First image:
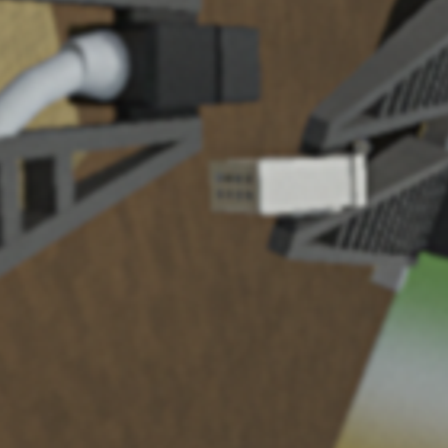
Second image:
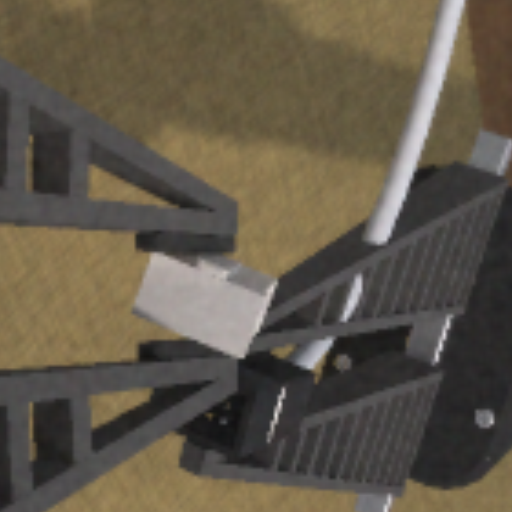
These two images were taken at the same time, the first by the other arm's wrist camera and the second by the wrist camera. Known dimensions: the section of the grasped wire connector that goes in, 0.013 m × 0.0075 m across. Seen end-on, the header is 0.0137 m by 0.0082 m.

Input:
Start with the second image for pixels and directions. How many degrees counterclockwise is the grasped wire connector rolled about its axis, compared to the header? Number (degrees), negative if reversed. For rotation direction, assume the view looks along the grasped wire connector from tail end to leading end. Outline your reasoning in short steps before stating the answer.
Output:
Across its leading end, its midline runs from (182, 269) to (269, 304)
Matched to the header, that would run from (181, 271) to (269, 301)
So it's rolled about 3° clockwise
Answer: -3
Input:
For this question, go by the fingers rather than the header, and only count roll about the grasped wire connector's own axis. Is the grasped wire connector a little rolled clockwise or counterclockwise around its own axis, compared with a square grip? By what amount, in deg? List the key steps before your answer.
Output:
Across its leading end, its midline runs from (182, 269) to (269, 304)
Square in the fingers, that would run from (179, 287) to (272, 286)
So it's rolled about 22° clockwise
Answer: 22° clockwise
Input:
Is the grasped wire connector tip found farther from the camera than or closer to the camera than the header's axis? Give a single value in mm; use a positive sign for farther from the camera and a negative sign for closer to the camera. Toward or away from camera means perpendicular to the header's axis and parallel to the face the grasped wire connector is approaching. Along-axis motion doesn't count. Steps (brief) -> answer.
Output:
The second image: leading end at (225, 286), header at (199, 405)
The first image: leading end at (233, 186), header at (214, 64)
Let g be the gap along the axis, d the offset away from the second image's camera, and s the offset downward in the second image
s ≈ -15.6 mm
In the second image it looks -8.2 mm out along the axis: 0.49 g + 0.86 d + 0.09 s = -8.2
In the first image it looks 2.6 mm out along the axis: 0.6 g - 0.69 d + 0.41 s = 2.6
Solving: g = 3.6 mm, d = -9.9 mm
Answer: -9.9
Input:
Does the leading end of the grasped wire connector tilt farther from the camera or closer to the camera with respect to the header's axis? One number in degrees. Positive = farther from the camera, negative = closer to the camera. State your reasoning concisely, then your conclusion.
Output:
If it were straight, the grasped wire connector would be seen about 27° from end-on
It's seen about 11° from end-on
Its tail end leans 27 - 11 = 16° closer to the camera, so its leading end points farther from the camera
Answer: +16
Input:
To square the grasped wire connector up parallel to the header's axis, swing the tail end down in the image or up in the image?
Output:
up
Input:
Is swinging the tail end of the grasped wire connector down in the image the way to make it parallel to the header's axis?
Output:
no
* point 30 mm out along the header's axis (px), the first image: (315, 64)
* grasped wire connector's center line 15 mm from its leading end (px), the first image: (307, 181)
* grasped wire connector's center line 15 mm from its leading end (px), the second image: (206, 299)
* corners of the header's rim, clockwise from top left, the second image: (167, 361), (247, 397), (232, 449), (153, 413)
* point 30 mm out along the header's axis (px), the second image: (83, 441)
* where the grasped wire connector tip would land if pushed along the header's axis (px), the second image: (237, 285)
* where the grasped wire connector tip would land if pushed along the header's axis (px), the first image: (219, 189)
